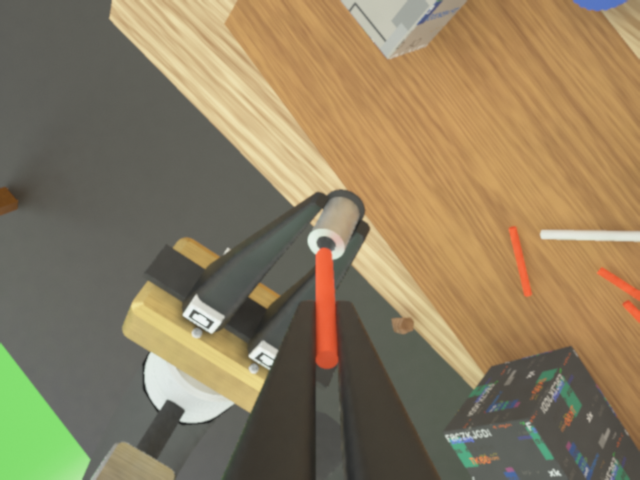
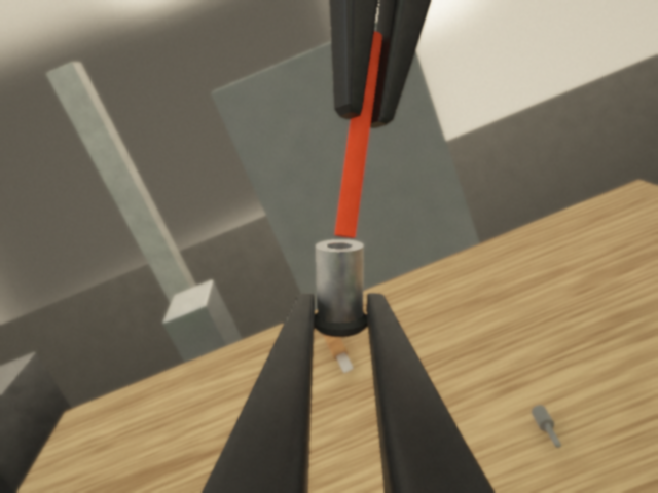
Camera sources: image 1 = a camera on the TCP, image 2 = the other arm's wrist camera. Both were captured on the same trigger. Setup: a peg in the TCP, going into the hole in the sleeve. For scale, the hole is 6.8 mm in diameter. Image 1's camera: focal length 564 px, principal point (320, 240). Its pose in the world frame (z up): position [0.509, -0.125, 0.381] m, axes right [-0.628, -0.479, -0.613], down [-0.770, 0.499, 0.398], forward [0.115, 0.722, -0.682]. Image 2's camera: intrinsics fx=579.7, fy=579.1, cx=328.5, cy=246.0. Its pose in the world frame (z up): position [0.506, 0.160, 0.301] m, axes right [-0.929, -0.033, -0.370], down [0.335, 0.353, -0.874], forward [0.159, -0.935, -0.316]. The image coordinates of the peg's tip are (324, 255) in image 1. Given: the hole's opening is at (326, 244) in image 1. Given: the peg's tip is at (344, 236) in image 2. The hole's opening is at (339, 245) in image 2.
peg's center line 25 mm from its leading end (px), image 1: (325, 294)
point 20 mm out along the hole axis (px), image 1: (307, 282)
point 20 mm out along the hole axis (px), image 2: (338, 171)
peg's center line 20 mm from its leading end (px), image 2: (354, 163)
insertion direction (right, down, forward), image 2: [0.02, 0.97, 0.26]
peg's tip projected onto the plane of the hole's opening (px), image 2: (345, 247)
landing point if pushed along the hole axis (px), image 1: (326, 250)
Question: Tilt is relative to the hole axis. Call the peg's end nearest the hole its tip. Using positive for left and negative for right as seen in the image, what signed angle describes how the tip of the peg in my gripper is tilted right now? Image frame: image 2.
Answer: 8°
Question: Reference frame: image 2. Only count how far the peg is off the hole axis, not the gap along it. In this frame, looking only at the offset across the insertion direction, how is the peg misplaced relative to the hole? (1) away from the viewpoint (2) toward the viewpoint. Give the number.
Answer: 2
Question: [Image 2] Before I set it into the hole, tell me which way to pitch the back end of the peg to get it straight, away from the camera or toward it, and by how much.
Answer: Toward the camera by 20°
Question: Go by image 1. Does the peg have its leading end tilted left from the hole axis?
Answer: yes
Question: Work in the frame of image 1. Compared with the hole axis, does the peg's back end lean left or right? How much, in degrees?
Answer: 12° right
